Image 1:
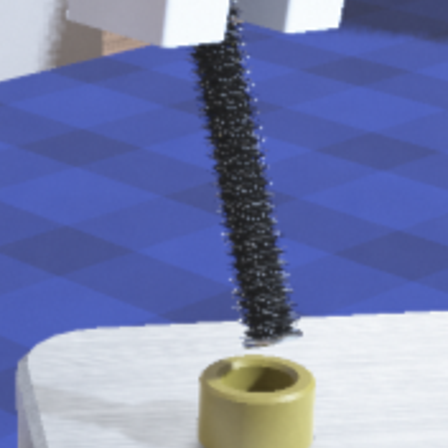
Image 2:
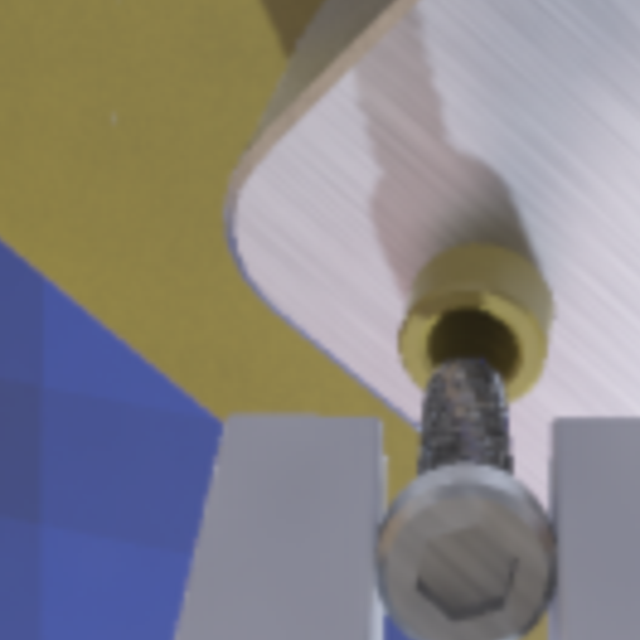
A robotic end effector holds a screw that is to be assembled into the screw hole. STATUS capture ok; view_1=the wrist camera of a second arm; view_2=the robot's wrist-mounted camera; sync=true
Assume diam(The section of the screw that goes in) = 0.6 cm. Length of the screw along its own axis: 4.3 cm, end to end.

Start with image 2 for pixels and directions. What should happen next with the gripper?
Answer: Swing the screw's tail end 3 degrees to the left and 22 degrees away from the viewer, pivoting on its tip. Move the screw 2 mm toward the viewer. Then guide it straight in.
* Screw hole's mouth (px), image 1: (257, 375)
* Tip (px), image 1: (272, 342)
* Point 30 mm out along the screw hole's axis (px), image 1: (268, 62)
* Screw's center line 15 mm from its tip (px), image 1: (241, 182)
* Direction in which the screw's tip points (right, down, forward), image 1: [0.19, 0.98, 0.08]
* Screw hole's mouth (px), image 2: (471, 351)
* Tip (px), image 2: (464, 397)
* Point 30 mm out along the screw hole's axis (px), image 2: (408, 610)
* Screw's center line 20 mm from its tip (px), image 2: (465, 464)
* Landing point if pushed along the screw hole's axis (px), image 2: (471, 369)
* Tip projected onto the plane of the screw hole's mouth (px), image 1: (271, 380)
